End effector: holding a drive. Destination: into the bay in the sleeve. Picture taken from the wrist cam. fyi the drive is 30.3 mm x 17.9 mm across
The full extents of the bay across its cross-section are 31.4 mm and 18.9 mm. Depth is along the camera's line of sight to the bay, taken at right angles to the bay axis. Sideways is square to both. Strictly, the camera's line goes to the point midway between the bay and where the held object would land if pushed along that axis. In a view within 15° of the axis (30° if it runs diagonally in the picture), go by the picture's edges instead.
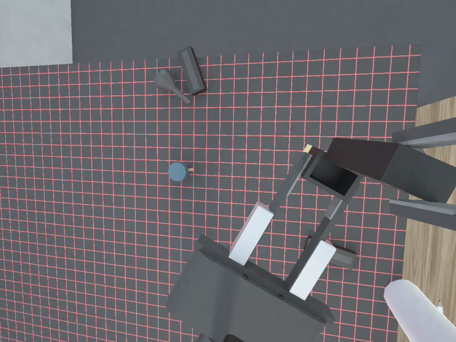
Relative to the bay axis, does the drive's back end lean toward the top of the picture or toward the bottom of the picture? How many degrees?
Up, 2 degrees

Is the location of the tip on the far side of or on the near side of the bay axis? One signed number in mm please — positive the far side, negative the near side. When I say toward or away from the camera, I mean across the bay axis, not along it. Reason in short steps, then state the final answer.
Tip at [347, 156], bay at [333, 176]
Gap along the axis ≈ 3.6 mm
Pushed straight in, it lands at [345, 155]
Its miss has a component of 0.0 px to the far side
Scale that way ≈ 1.32 px/mm
Offset = 0.0 / 1.32 = 0.0 mm
So: 0.0

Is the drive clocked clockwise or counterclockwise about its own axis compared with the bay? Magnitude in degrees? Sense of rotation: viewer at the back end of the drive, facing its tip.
Counterclockwise, 6 degrees

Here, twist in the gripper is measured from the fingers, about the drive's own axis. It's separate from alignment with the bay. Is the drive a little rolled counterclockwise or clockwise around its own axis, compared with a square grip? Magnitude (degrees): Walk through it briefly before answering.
Across its tip, its midline runs from [341, 167] to [352, 145]
Square in the fingers, that would run from [346, 168] to [348, 144]
So it's rolled about 21° clockwise
So: Clockwise, 21 degrees

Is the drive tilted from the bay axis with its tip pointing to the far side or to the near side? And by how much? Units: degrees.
Near side, 3 degrees
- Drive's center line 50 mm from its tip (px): [379, 165]
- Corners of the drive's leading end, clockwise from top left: [333, 137], [371, 153], [360, 175], [323, 159]
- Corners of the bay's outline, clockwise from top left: [322, 155], [358, 175], [344, 196], [309, 176]
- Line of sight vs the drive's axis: 21 degrees
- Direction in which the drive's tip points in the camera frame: [0.05, -0.15, 0.99]
